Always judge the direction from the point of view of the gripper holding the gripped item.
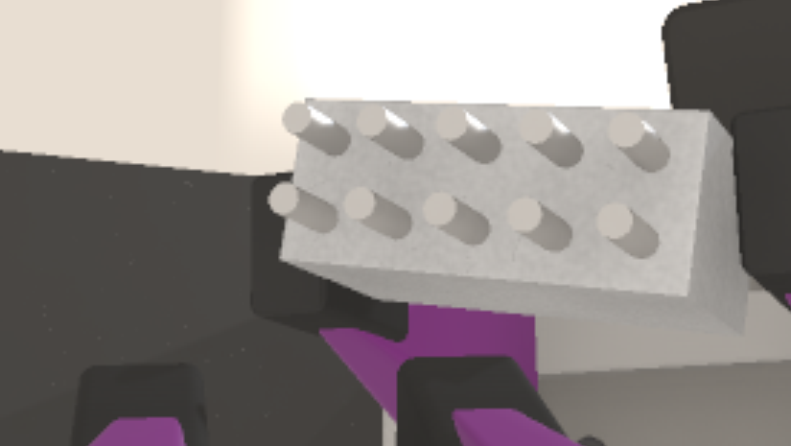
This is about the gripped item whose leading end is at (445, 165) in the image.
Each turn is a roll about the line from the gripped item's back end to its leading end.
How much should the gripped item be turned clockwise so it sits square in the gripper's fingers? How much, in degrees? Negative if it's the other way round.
10
